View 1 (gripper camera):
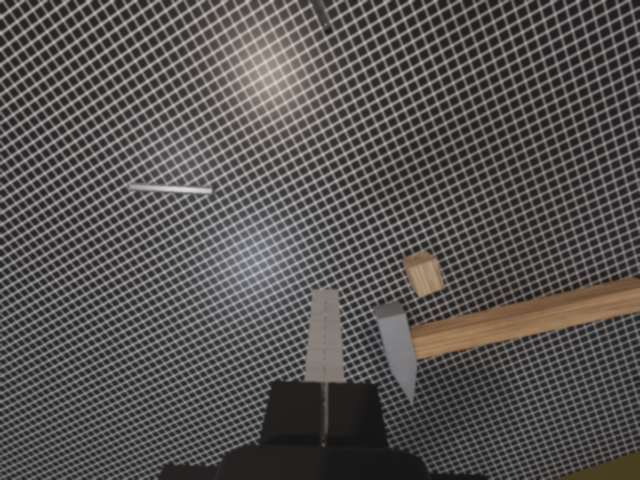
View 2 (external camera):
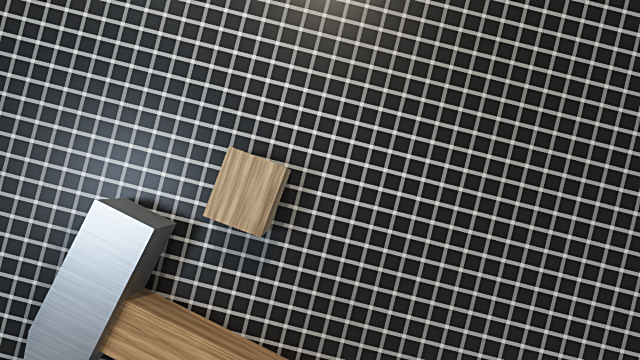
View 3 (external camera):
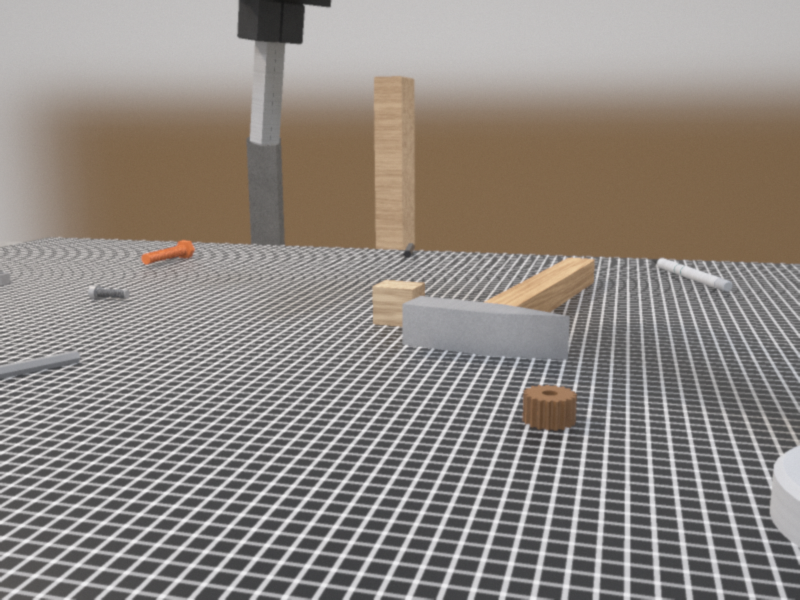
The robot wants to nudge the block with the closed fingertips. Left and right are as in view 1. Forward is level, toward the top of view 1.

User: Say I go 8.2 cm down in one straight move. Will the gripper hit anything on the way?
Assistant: No.
